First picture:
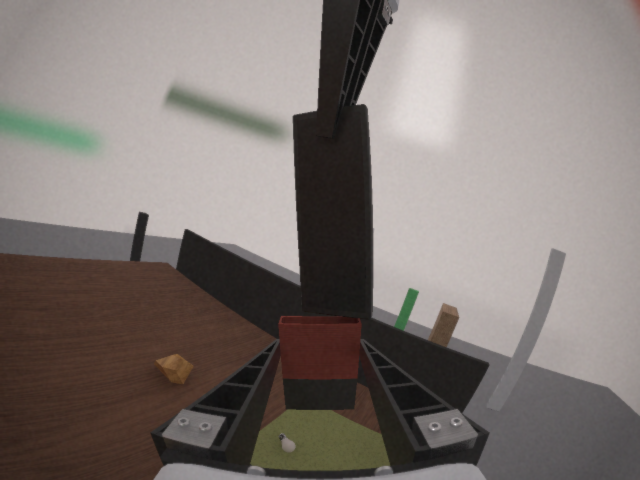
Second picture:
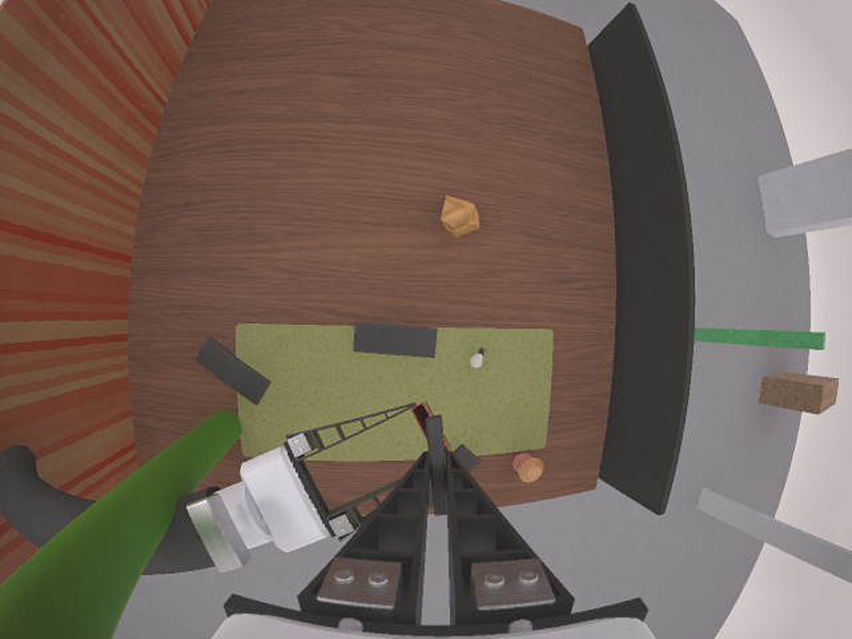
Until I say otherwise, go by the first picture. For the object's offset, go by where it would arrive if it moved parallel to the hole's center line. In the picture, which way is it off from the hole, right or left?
right

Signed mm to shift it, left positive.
11.1 mm

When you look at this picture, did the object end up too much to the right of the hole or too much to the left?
right

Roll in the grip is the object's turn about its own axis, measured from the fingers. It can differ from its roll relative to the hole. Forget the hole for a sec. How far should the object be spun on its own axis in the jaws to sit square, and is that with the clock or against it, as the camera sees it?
6 degrees with the clock

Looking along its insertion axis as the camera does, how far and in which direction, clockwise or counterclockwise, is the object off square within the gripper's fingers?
It's 6° counterclockwise off square in the fingers.

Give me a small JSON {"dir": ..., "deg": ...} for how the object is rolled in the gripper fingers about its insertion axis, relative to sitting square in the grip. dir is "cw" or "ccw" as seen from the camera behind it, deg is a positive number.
{"dir": "ccw", "deg": 6}

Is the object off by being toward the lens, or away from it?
Away from the lens, 3.2 mm.

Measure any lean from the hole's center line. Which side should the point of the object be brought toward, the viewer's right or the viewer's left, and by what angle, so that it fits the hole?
The viewer's left, 2°

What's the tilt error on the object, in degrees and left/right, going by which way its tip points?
2° right

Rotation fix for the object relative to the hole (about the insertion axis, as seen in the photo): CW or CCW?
CCW
